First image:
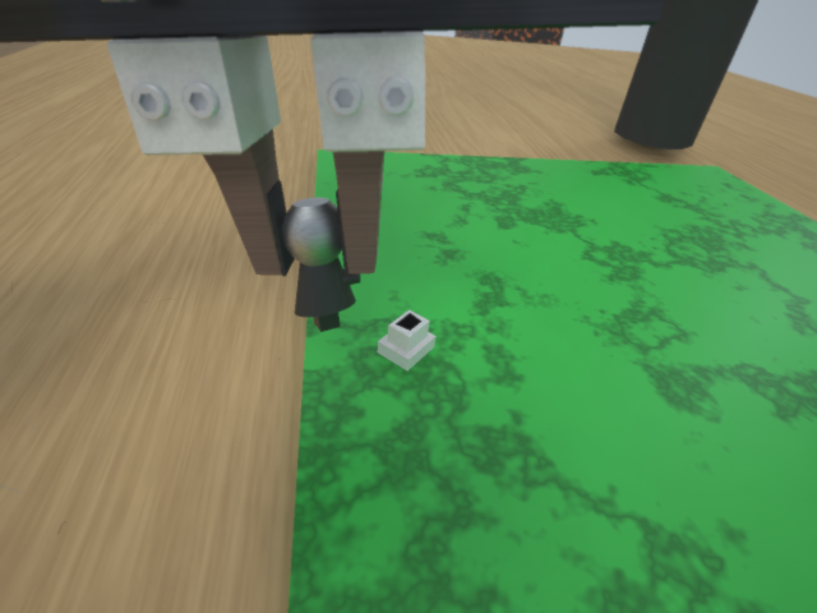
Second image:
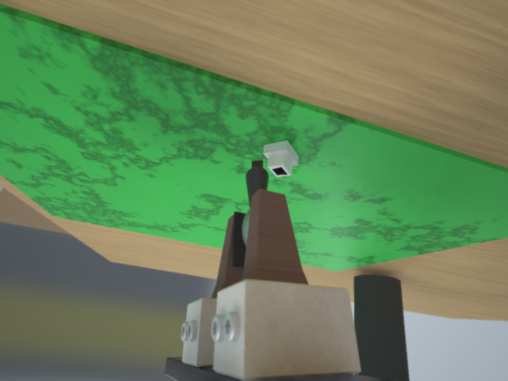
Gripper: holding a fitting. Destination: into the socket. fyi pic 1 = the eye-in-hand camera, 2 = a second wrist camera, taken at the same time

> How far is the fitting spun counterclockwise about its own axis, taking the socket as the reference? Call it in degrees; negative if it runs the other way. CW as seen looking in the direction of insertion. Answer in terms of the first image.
-29
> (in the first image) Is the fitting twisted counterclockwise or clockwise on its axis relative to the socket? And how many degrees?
clockwise, 29°
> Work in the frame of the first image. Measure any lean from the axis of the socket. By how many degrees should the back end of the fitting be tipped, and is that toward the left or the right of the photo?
6°, toward the right.
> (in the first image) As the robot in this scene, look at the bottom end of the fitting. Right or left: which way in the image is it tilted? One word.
right
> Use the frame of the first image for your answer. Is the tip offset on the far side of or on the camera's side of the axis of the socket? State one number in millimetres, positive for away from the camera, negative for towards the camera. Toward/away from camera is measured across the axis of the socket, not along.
-19.1
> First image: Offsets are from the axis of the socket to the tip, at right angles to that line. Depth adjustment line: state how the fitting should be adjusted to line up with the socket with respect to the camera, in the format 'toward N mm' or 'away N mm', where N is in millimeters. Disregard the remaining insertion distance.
away 19.1 mm
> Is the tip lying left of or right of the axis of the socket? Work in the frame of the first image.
left
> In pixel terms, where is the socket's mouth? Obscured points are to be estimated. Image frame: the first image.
(409, 322)
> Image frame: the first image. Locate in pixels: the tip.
(328, 325)
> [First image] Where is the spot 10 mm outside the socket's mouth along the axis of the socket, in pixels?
(412, 295)
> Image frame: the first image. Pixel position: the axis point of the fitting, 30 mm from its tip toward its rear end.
(312, 210)
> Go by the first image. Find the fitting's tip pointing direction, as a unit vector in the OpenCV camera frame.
[0.02, 0.85, 0.53]
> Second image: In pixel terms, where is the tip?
(257, 164)
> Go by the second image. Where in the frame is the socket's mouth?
(279, 171)
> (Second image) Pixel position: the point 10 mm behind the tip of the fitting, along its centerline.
(257, 188)
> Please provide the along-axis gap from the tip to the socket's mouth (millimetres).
13.3 mm
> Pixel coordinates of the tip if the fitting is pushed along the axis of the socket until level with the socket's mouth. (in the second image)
(261, 134)
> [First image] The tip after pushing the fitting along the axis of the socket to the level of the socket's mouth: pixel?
(329, 363)
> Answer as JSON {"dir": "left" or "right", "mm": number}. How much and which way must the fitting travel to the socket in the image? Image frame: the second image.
{"dir": "right", "mm": 9.5}
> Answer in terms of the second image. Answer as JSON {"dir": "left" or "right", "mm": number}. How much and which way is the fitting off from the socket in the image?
{"dir": "left", "mm": 9.5}
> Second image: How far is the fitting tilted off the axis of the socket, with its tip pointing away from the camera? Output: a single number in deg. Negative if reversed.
4
